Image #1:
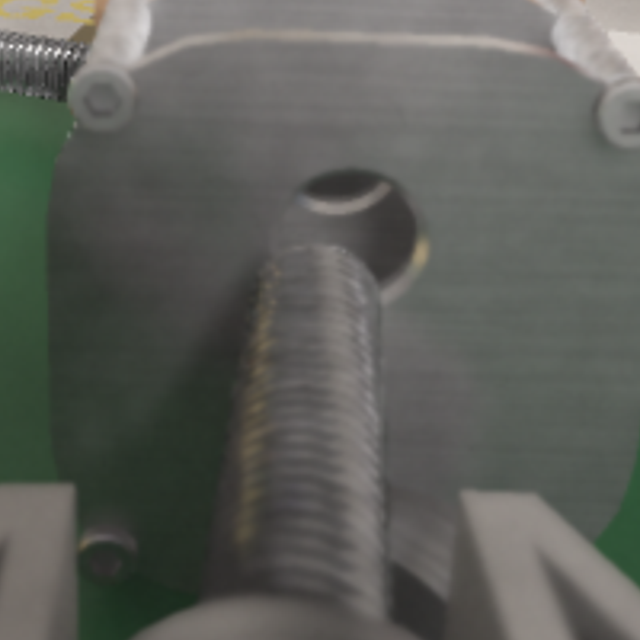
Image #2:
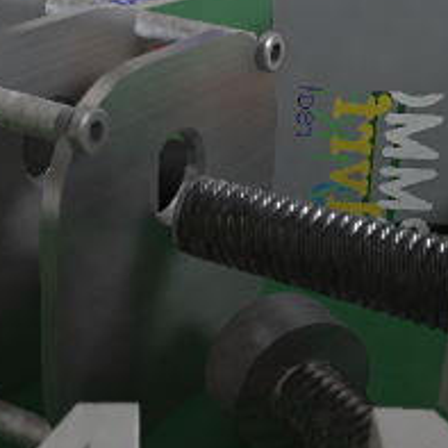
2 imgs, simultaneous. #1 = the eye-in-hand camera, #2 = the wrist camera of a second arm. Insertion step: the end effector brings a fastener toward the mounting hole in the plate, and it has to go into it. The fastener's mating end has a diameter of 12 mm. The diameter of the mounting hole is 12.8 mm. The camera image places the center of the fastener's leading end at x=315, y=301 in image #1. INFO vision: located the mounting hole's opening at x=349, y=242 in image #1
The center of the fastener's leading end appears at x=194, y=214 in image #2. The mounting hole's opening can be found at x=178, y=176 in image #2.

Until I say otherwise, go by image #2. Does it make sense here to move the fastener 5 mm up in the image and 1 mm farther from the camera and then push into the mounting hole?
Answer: No. Tilt the fastener's back end 4° farther from the camera, pivoting on its tip. Then make that move, and slide it straight in.
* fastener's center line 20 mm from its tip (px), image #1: x=308, y=406
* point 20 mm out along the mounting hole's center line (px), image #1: x=363, y=346
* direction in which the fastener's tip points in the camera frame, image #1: [0.09, -0.34, 0.94]
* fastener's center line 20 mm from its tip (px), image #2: x=314, y=247
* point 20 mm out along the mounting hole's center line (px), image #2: x=298, y=209
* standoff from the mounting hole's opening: 5 mm
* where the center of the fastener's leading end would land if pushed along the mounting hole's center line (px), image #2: x=165, y=206
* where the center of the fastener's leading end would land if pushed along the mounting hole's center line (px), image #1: x=313, y=276
